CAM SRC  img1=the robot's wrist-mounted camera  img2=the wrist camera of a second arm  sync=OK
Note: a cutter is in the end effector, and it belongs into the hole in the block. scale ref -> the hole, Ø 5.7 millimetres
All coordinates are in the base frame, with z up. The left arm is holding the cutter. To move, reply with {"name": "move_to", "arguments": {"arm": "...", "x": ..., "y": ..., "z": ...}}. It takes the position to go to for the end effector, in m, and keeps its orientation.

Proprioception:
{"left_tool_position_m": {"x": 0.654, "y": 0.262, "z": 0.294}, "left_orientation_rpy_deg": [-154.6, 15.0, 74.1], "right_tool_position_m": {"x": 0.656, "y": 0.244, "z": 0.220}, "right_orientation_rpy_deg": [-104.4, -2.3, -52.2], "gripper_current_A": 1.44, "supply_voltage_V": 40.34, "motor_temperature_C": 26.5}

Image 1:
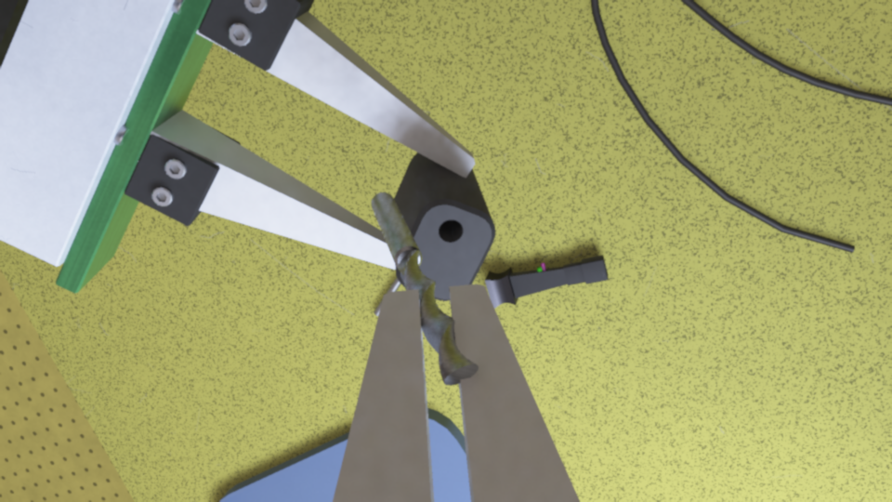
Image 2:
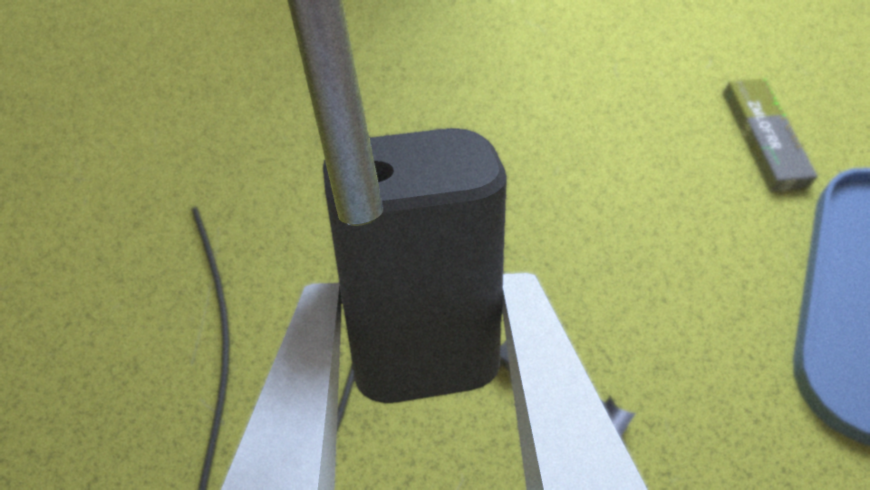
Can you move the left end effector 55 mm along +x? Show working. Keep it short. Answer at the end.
Now at {"x": 0.654, "y": 0.262, "z": 0.294}
Move by {"x": 0.055, "y": 0.000, "z": 0.000}
x: 0.654 + 0.055 = 0.709
y: 0.262 + 0.000 = 0.262
z: 0.294 + 0.000 = 0.294
Final answer: {"name": "move_to", "arguments": {"arm": "left", "x": 0.709, "y": 0.262, "z": 0.294}}
